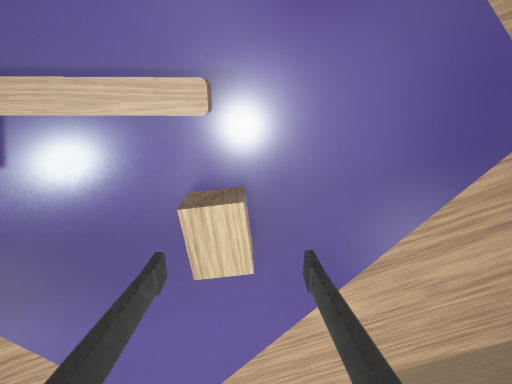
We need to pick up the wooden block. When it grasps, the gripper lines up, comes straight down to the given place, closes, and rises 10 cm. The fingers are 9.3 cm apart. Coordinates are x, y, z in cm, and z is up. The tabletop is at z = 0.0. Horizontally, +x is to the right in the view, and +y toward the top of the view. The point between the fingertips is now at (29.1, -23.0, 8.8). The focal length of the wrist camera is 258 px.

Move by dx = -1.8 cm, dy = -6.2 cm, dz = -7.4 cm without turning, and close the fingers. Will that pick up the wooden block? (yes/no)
no

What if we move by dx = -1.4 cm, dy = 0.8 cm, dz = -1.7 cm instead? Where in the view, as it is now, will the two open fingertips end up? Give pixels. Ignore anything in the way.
(152, 240) and (280, 238)

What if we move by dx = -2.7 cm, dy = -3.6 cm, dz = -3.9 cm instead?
(152, 272) and (260, 270)

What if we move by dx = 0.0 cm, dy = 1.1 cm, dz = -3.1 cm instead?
(176, 227) and (296, 226)

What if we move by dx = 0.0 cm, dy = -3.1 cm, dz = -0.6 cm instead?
(173, 295) and (299, 293)

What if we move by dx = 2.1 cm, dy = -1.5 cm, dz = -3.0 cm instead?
(206, 257) and (321, 255)

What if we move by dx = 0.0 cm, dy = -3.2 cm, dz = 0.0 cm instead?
(171, 301) and (300, 299)

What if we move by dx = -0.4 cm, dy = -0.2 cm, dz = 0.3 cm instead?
(159, 269) and (298, 267)

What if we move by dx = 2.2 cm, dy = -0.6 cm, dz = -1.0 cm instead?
(202, 262) and (330, 260)
